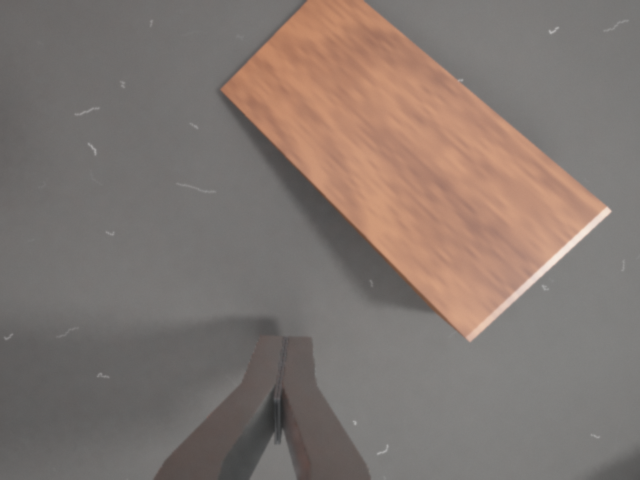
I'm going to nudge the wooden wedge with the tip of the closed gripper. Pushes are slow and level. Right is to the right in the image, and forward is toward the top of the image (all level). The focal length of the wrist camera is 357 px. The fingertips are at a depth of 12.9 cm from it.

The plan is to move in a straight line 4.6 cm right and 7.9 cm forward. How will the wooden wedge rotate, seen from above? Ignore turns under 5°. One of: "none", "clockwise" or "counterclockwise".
clockwise

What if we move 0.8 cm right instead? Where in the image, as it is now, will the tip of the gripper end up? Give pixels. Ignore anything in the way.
[308, 356]

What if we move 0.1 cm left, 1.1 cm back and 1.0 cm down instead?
[286, 374]

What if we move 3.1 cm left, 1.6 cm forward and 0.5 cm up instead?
[194, 318]
